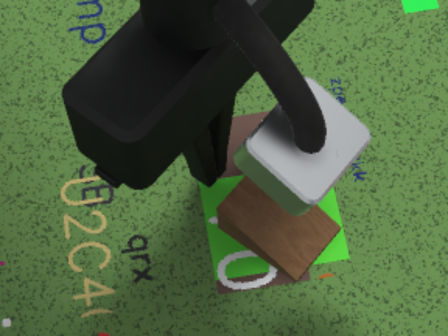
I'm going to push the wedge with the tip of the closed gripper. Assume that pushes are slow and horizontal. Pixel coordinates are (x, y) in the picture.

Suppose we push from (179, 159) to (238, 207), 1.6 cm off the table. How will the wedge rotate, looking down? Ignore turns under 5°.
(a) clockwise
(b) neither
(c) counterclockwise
c
